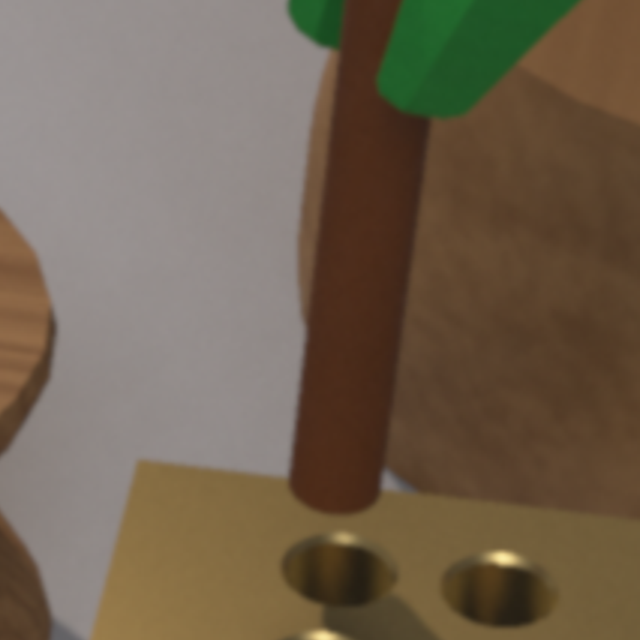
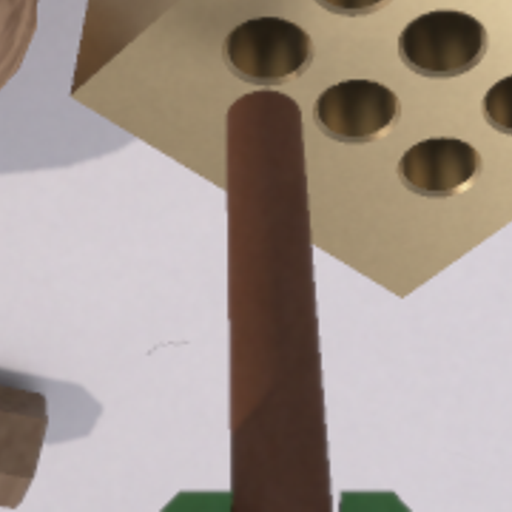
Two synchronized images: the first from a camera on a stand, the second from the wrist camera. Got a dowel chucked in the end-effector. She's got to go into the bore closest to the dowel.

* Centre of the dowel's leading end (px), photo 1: [334, 485]
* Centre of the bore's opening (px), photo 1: [339, 570]
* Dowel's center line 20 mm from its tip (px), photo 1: [359, 285]
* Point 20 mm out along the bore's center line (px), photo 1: [351, 371]
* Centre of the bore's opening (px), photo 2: [268, 52]
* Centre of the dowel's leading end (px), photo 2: [263, 118]
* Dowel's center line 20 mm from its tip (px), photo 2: [271, 281]
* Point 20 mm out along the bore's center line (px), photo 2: [265, 202]
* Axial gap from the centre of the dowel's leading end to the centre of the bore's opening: 8.8 mm
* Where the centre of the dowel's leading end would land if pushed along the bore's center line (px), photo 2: [265, 57]
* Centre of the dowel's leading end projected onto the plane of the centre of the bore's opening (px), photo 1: [329, 570]
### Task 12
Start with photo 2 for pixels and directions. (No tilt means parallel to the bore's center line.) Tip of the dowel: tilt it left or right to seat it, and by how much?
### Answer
Right by 3°
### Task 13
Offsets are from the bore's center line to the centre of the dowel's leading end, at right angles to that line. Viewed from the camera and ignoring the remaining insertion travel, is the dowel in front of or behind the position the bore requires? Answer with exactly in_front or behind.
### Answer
behind
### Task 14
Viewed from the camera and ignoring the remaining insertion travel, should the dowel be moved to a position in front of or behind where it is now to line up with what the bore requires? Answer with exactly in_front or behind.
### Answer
in_front
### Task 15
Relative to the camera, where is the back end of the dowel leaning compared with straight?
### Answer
Toward the camera
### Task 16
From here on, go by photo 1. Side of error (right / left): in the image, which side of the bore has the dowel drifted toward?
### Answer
Left
